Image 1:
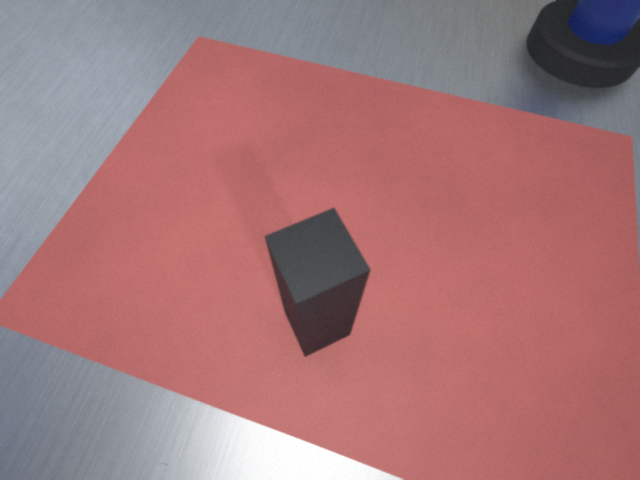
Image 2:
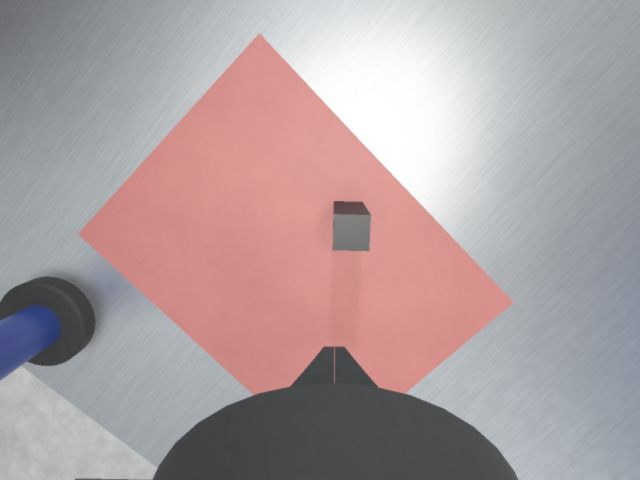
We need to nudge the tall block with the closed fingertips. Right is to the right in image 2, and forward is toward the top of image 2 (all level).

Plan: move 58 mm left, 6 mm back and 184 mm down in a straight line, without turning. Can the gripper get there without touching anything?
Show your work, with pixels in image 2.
Path of the gripper's tip: (334, 354) to (261, 255)
Height above the table: 260 mm to 75 mm
Nothing is in the way.
Answer: Yes.
